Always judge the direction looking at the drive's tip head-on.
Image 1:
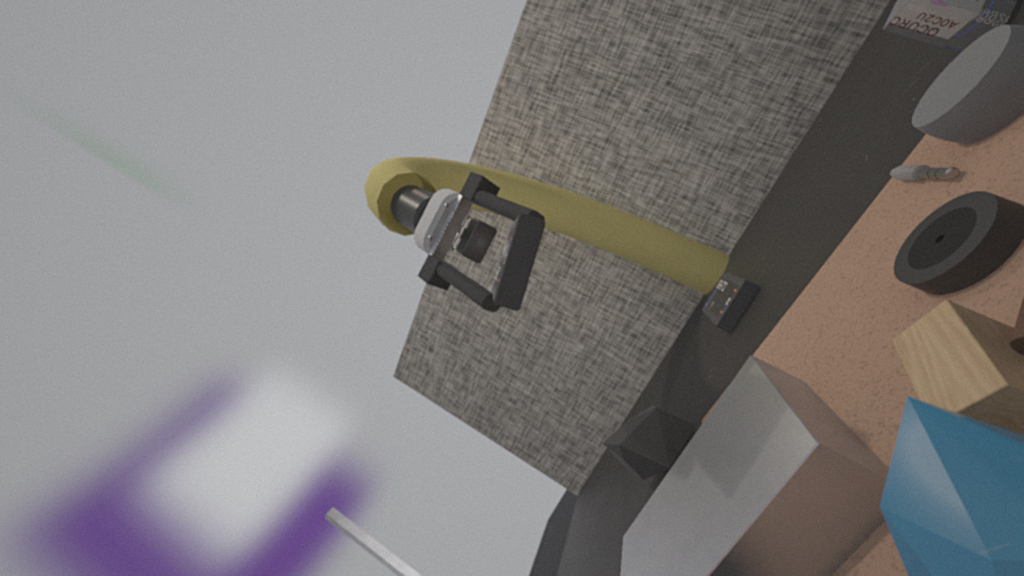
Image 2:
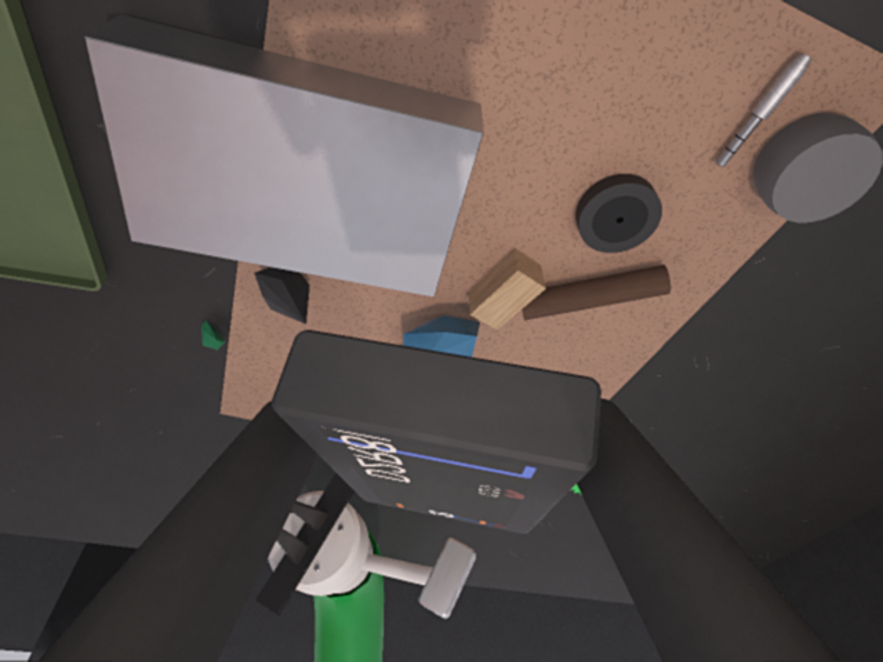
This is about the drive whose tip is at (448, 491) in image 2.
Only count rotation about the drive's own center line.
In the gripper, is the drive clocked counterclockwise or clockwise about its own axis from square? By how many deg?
counterclockwise, 11°
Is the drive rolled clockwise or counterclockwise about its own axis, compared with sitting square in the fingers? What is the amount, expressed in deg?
counterclockwise, 11°
